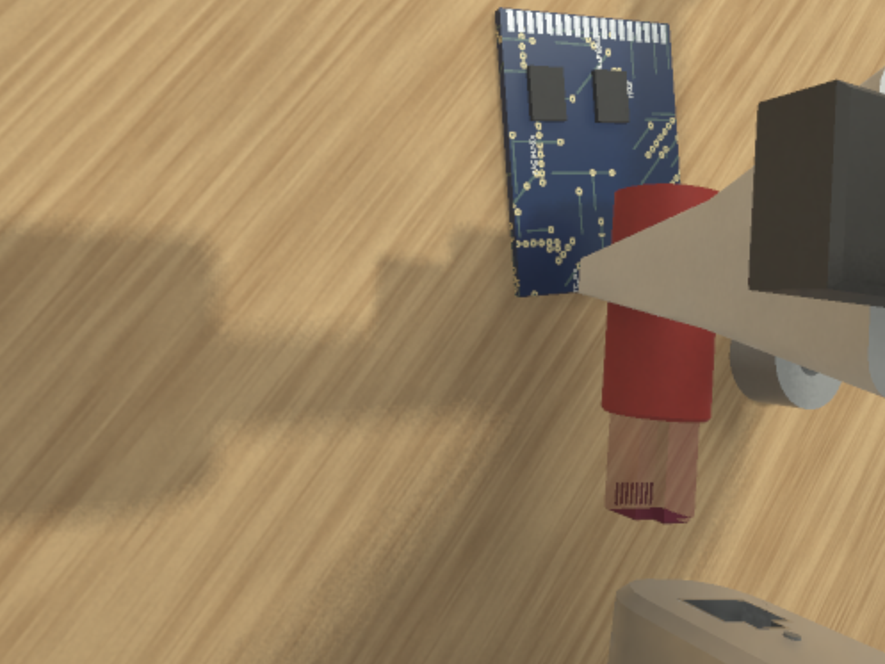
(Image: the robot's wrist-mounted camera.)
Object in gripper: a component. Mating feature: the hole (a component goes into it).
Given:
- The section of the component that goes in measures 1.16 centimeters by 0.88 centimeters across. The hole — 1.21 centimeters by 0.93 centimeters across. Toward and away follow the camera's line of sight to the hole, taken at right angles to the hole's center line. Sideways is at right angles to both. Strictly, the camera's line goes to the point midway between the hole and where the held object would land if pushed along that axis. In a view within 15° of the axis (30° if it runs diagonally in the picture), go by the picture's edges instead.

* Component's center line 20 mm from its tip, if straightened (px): x=663, y=384
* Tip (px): x=648, y=513

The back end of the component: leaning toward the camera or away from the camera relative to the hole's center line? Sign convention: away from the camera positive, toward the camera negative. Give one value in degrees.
-3
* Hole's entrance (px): x=734, y=610
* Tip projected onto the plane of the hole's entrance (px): x=641, y=576
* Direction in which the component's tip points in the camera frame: [-0.08, 1.00, -0.05]

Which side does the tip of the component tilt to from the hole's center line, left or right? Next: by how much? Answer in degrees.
3° right

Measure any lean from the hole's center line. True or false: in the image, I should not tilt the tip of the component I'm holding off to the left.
False

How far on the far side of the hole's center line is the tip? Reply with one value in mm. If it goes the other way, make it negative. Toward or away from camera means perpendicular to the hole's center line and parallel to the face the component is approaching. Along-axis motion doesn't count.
+5.2

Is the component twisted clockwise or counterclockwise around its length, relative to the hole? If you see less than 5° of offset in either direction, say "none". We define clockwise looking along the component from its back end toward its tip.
none

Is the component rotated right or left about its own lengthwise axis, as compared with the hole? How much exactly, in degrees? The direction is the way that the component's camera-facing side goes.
0°
